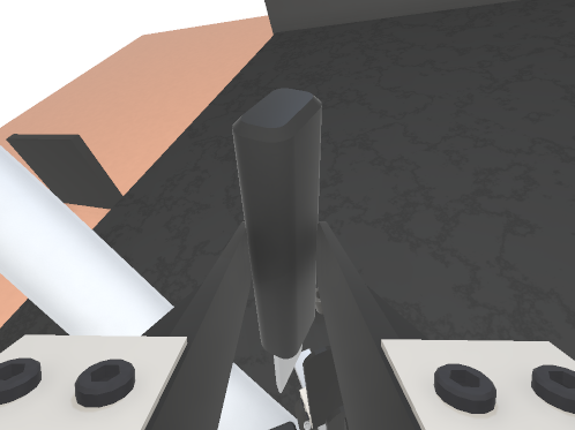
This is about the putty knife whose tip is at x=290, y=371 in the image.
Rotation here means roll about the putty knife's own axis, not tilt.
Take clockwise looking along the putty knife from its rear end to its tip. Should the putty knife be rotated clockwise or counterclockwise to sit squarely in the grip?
counterclockwise
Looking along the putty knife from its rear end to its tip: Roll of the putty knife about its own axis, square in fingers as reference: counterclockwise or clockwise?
clockwise
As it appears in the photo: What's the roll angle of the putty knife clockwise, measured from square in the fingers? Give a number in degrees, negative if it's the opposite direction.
27.1
